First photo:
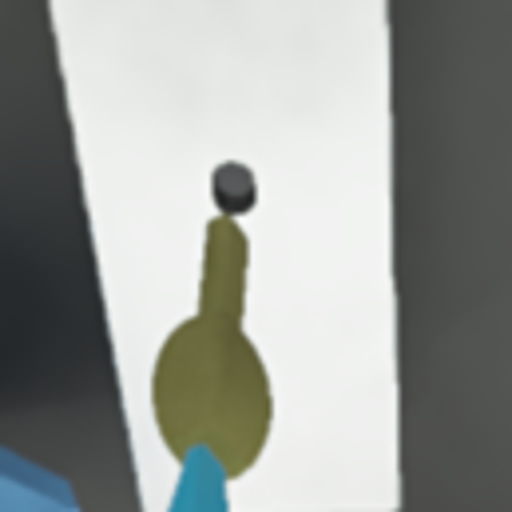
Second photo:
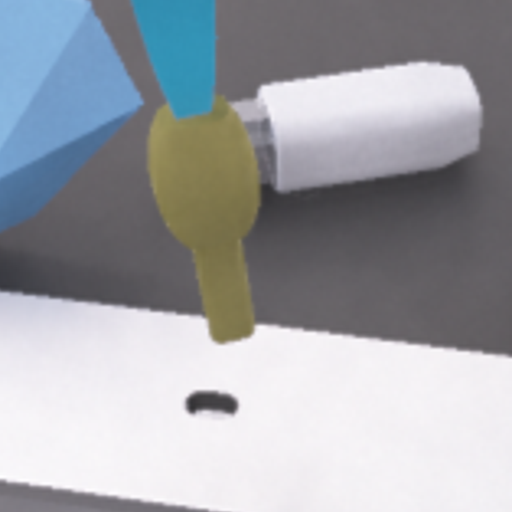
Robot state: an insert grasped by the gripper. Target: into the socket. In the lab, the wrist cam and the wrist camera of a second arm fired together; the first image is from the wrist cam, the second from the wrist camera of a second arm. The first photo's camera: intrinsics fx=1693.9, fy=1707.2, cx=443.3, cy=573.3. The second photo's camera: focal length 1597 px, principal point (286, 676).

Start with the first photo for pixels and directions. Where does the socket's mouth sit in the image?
(233, 188)

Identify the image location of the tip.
(228, 233)

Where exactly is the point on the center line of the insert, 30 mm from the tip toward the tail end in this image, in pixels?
(205, 478)

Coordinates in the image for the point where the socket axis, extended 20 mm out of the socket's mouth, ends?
(227, 314)

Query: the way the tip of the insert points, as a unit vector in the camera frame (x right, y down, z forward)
[-0.01, -0.81, 0.58]

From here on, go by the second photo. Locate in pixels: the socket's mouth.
(211, 404)

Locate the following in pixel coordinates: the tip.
(232, 333)

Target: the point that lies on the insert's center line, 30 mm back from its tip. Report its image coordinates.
(189, 92)

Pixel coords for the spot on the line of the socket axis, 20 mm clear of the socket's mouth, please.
(201, 272)

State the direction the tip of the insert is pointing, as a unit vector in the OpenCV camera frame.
[0.12, 0.64, 0.76]

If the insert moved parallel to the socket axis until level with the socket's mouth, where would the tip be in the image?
(237, 409)

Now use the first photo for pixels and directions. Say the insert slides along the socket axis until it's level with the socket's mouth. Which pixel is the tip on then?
(232, 161)

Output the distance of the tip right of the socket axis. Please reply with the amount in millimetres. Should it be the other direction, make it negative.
0

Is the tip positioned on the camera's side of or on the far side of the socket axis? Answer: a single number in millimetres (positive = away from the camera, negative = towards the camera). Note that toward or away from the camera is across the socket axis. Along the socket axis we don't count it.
-3

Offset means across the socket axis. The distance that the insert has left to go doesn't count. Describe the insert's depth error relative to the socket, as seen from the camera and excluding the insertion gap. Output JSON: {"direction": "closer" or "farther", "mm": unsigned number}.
{"direction": "closer", "mm": 3}

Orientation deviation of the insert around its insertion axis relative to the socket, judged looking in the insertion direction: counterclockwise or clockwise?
counterclockwise

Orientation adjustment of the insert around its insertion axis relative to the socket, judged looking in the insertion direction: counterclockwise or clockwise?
clockwise

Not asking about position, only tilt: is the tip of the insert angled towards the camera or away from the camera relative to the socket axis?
Towards
